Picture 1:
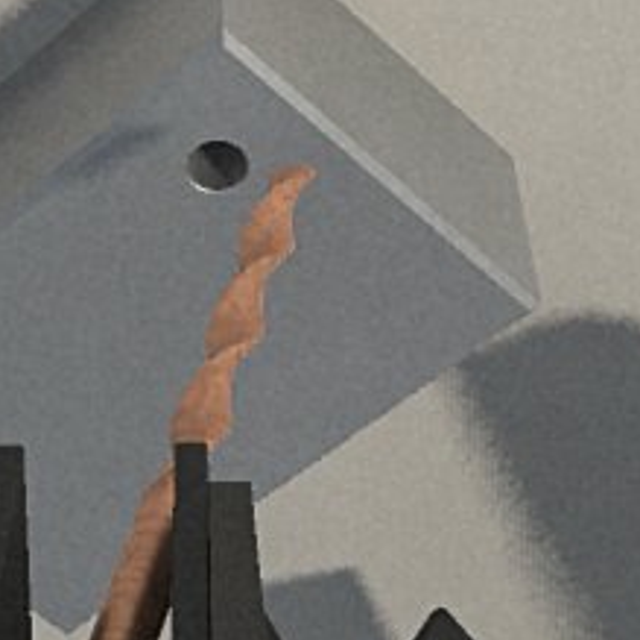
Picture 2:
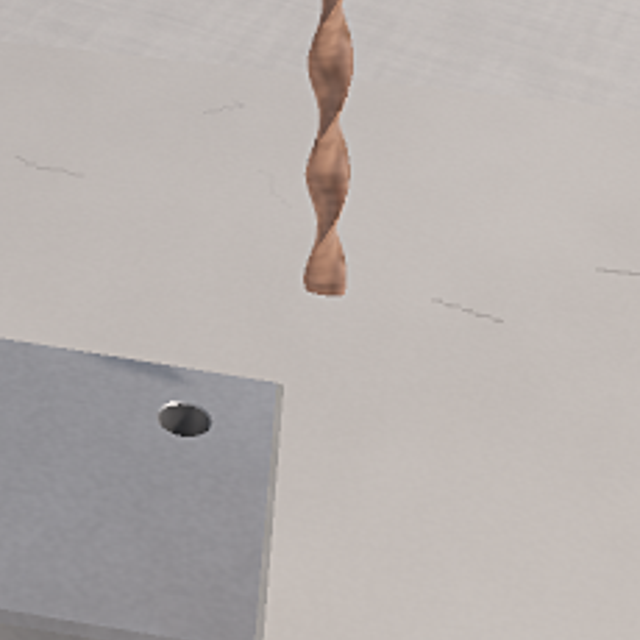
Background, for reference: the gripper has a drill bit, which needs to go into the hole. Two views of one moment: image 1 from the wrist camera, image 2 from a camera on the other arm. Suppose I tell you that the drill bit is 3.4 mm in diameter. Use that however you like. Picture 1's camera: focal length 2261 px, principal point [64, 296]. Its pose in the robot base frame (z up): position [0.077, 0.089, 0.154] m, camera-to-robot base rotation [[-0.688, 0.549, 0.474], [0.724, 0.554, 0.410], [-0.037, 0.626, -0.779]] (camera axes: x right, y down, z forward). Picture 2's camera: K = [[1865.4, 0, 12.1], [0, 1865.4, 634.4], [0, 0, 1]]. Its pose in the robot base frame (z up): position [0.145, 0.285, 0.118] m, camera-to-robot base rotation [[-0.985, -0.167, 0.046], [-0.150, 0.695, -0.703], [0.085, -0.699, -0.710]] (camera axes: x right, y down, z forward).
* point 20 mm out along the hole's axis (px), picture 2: [223, 215]
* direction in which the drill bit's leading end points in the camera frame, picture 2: [0.07, 0.82, 0.56]
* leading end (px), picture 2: [324, 291]
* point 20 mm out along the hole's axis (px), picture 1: [221, 345]
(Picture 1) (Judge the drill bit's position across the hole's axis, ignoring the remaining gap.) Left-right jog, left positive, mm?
5.1 mm
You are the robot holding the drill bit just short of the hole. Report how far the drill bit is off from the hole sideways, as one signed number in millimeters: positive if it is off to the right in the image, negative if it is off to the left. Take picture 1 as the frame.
+5.1 mm
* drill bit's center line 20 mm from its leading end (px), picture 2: [331, 41]
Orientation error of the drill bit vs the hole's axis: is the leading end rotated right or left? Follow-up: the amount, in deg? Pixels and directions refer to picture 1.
right, 14°
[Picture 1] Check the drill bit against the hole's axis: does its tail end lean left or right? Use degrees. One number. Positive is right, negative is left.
-14
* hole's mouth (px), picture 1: [217, 167]
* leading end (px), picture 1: [291, 175]
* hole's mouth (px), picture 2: [184, 418]
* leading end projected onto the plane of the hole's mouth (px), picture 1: [284, 68]
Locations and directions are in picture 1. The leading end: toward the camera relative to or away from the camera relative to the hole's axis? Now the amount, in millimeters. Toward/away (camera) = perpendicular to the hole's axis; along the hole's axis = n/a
toward, 8.1 mm
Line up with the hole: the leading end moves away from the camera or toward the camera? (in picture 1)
away
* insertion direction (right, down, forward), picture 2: [-0.09, 0.70, 0.71]
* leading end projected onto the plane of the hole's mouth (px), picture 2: [294, 416]
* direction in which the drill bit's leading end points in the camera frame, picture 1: [0.28, -0.61, 0.74]
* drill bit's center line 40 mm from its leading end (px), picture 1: [133, 614]
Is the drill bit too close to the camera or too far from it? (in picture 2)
Too far
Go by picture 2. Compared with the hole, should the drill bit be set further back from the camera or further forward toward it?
Further forward
